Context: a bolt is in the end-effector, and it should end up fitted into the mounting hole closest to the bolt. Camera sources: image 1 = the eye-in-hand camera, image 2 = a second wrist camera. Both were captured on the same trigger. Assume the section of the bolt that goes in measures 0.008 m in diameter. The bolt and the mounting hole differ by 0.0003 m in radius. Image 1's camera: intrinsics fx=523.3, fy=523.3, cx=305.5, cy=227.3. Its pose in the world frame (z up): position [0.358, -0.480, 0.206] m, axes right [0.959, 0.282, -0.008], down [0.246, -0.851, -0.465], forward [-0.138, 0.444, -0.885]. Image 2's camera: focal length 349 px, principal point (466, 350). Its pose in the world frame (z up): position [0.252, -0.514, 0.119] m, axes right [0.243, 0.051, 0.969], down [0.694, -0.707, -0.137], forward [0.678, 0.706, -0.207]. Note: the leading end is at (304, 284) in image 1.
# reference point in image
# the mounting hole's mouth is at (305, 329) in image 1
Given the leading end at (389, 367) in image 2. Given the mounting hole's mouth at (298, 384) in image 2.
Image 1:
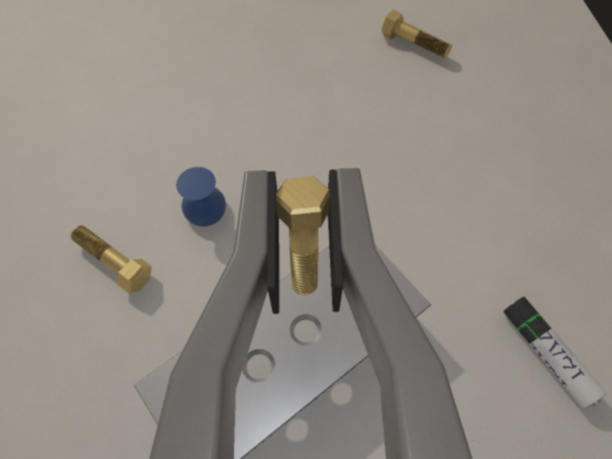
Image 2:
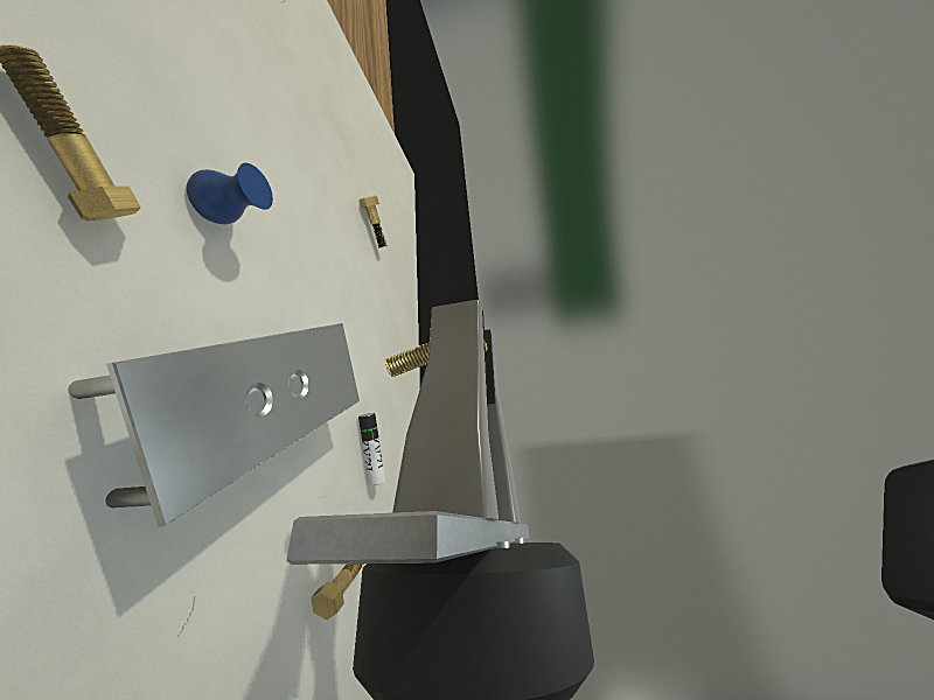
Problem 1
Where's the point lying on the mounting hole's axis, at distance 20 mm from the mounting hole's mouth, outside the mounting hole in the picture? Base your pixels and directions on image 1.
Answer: (305, 311)

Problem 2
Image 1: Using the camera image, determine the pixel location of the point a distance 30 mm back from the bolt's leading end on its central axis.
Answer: (303, 214)

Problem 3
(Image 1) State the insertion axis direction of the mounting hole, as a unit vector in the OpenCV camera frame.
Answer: [0.01, 0.46, 0.89]

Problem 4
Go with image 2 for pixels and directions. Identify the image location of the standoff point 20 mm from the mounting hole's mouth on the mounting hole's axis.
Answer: (343, 378)

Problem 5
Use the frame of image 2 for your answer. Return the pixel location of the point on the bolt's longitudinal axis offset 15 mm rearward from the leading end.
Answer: (425, 354)

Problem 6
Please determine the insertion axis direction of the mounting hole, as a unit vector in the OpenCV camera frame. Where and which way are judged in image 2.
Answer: [-0.97, 0.14, 0.21]

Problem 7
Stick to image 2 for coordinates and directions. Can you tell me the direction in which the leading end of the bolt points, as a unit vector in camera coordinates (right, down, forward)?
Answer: [-0.93, 0.35, 0.08]

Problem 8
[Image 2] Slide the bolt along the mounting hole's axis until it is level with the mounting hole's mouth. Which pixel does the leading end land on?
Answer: (299, 380)

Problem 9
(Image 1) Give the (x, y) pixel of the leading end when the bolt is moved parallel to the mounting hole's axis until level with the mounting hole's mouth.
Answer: (305, 325)

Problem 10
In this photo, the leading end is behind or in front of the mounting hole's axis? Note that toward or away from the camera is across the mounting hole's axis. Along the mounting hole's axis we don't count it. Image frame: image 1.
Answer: Behind

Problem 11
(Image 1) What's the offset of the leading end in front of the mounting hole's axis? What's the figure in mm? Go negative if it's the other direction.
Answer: -1.7

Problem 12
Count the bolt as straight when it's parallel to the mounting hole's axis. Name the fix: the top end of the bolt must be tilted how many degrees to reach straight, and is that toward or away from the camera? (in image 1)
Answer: 15 degrees toward the camera

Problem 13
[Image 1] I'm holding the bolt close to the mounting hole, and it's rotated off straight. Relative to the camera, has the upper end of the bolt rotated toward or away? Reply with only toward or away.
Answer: away

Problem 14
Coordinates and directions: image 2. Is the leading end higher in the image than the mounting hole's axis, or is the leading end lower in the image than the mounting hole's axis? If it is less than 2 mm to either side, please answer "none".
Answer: none

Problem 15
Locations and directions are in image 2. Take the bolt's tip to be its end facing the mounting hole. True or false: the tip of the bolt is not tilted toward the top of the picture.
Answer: True

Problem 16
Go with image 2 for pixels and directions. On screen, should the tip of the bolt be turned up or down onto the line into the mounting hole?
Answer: up
